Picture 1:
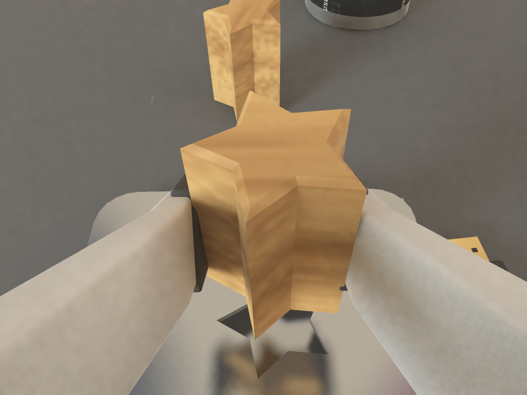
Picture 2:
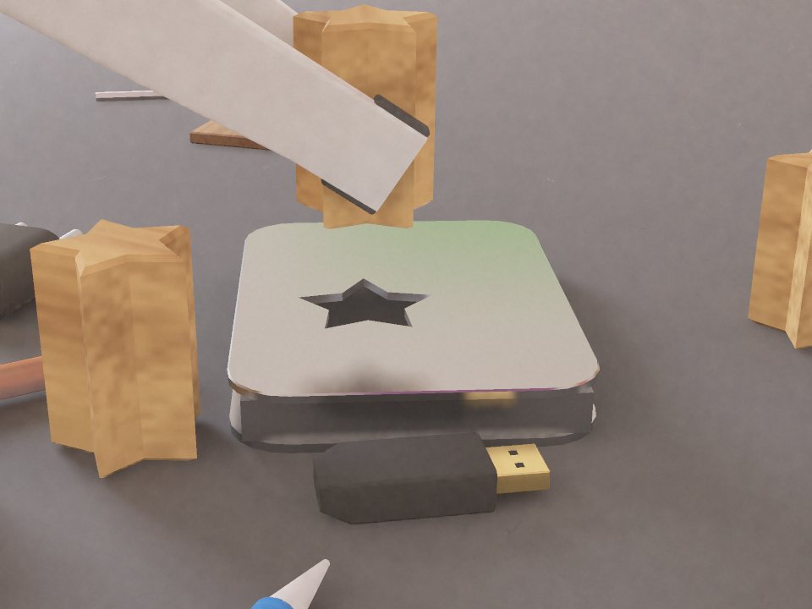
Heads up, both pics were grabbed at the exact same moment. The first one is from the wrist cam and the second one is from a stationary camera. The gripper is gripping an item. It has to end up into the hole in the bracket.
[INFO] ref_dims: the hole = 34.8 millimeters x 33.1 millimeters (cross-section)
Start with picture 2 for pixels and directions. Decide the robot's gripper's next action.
It's lined up and straight, so push it straight in.
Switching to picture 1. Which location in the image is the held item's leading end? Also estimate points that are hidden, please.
(277, 278)
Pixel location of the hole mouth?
(276, 319)
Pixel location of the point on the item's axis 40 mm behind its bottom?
(278, 173)
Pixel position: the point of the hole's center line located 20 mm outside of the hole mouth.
(277, 287)
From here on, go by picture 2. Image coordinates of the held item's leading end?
(365, 212)
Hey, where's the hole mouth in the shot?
(366, 304)
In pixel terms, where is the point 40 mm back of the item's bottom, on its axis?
(366, 50)
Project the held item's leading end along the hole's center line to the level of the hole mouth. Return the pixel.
(366, 304)
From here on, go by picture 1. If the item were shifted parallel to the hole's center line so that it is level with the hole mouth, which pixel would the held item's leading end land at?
(276, 319)
